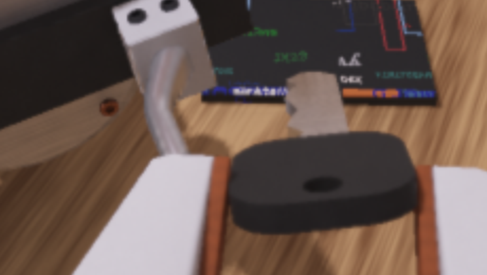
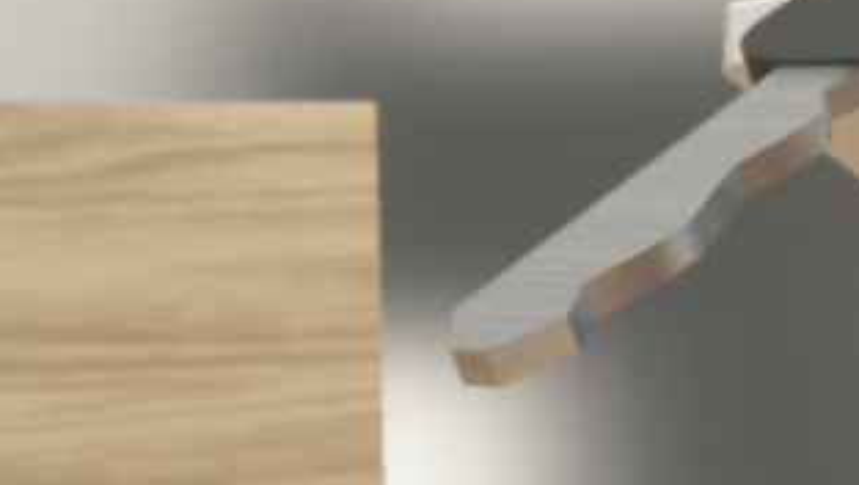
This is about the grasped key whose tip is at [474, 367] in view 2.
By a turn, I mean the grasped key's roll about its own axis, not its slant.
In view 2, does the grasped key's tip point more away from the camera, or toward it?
Toward
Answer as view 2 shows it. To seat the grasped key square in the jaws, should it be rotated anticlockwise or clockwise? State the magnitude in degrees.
Anticlockwise, 7°
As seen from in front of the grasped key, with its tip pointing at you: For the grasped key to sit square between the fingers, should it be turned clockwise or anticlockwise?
Anticlockwise
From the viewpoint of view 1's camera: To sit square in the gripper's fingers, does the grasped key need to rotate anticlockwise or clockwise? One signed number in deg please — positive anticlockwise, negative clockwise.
-7
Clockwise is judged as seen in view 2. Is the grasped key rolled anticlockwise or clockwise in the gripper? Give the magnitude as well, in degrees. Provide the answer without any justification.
Clockwise, 7°
